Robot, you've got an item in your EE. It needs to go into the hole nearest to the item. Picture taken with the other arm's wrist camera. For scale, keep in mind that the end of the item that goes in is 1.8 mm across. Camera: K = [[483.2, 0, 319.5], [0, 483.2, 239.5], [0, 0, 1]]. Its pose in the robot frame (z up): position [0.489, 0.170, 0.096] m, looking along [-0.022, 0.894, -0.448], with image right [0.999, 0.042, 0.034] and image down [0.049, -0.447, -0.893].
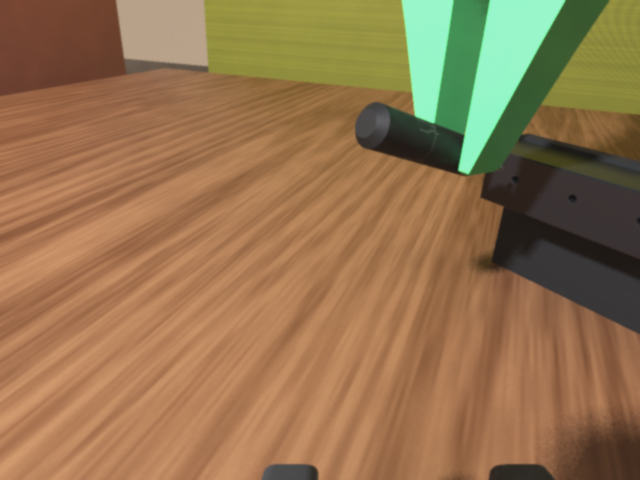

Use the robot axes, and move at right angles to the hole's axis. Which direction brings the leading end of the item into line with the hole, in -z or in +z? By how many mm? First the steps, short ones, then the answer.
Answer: Move down in the image ≈ 4.0 mm, along [0.32, -0.40, -0.86]
Move away from the camera ≈ 2.7 mm, along [-0.54, 0.68, -0.51]
z: 4.0 × -0.86 + 2.7 × -0.51 = -4.8 mm
So: -z, 4.8 mm
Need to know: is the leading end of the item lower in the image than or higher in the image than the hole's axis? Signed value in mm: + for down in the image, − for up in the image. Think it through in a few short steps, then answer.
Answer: Leading end at (504,169), hole at (515,179)
Gap along the axis ≈ 7.8 mm
Pushed straight in, it lands at (519,165)
Its miss has a component of 13.0 px up in the image
Scale that way ≈ 3.24 px/mm
Offset = 13.0 / 3.24 = 4.0 mm
So: -4.0
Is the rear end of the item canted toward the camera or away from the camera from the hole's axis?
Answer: toward
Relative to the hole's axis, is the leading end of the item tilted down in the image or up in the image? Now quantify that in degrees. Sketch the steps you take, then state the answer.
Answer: Leading end at (504,169)
50 mm back along its center line: (395,133)
If it were straight, that would be at (379,202)
The difference has a component of 60.3 px up in the image
At about 4.26 px/mm, that's 60.3 / 4.26 = 14.2 mm
Its rear end leans asin(14.2 / 50) = 16° that way, so its leading end points down in the image
So: down, 16°
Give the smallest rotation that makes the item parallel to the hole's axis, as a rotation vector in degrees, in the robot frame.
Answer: [12, -15, 0]
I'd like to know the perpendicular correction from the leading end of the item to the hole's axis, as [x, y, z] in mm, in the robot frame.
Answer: [-0.2, 0.2, -4.8]
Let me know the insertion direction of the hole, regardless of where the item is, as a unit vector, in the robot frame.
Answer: [0.78, 0.62, 0.00]
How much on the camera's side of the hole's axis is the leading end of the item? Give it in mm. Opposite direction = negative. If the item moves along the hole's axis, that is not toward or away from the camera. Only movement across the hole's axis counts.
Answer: 2.7
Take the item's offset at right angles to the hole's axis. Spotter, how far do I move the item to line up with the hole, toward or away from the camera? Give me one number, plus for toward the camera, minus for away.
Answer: -2.7 mm
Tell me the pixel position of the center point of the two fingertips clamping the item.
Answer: (458,166)
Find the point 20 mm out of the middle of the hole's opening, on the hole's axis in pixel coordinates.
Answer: (474,191)
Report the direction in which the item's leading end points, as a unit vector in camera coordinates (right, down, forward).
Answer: [0.75, 0.07, 0.66]
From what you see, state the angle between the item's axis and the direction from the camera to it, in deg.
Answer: 30°
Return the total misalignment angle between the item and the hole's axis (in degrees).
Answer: 19°
